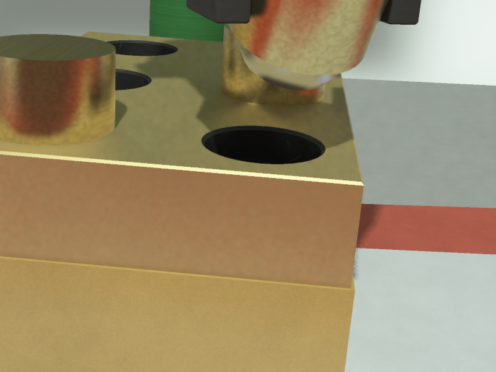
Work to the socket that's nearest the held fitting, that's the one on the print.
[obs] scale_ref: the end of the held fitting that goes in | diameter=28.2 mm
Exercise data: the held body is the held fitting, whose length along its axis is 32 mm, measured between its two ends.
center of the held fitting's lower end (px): (287, 59)
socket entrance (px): (263, 143)
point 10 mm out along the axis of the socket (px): (266, 108)
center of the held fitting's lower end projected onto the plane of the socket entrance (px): (279, 149)
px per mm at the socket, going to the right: 3.7
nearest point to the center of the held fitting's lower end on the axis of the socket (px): (270, 54)
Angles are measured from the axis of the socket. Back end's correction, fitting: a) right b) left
b
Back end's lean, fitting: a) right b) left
a
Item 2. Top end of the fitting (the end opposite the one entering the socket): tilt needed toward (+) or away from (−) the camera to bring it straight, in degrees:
-25°
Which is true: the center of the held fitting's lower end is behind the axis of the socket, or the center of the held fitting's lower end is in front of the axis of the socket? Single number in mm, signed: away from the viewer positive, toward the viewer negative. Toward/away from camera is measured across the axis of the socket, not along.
-5
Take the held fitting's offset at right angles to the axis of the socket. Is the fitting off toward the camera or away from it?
toward
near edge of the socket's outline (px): (261, 162)
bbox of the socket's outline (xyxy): [204, 126, 321, 162]
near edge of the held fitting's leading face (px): (281, 87)
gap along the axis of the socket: 24 mm
